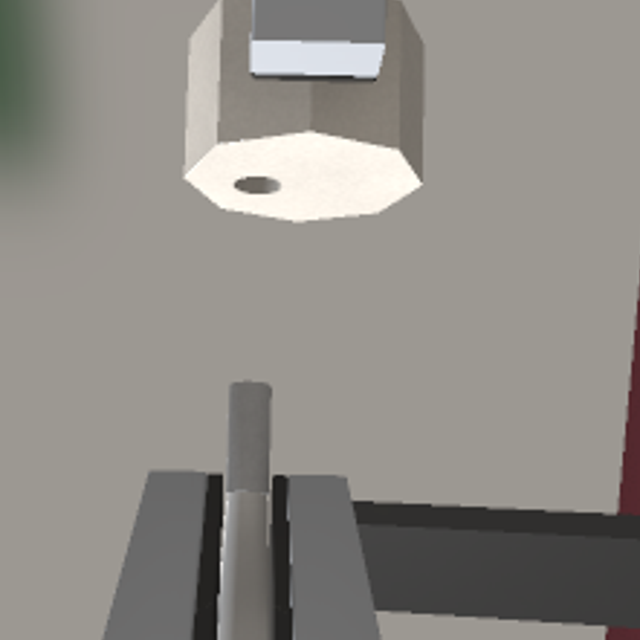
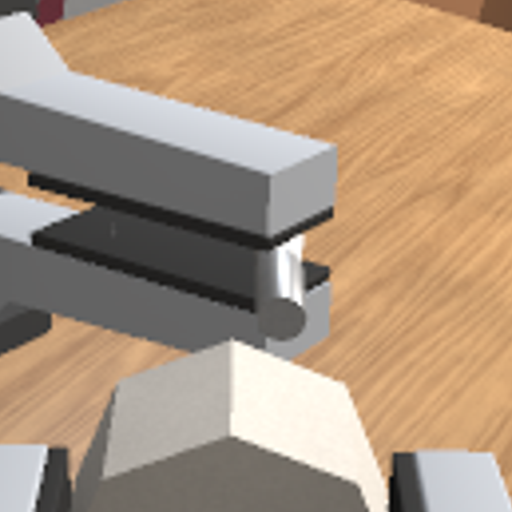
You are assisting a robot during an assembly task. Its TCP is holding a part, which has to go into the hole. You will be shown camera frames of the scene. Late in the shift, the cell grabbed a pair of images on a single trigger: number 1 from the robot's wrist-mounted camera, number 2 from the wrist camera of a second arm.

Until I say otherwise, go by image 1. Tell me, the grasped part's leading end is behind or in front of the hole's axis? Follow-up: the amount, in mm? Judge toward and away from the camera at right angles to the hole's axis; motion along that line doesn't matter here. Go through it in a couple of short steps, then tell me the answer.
Image 1: tip at (250, 385), hole at (257, 185)
Image 2: tip at (282, 319), hole at (251, 428)
Let g be the gap along the axis, d the offset away from image 1's camera, and s the offset to the right in image 1
s ≈ -0.2 mm
In image 1 it looks 28.4 mm out along the axis: 0.93 g + 0.36 d = 28.4
In image 2 it looks 4.0 mm across the axis (right is positive): 1.0 d - 0.03 s = 4.0
Solving: g = 29.0 mm, d = 4.0 mm
Answer: behind, 4.0 mm
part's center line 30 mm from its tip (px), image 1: (244, 591)
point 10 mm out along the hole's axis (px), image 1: (255, 251)
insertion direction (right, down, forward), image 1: [0.03, -0.99, 0.13]
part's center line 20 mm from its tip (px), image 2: (278, 259)
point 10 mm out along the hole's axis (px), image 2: (250, 387)
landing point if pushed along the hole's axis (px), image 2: (287, 427)
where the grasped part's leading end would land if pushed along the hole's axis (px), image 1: (256, 195)
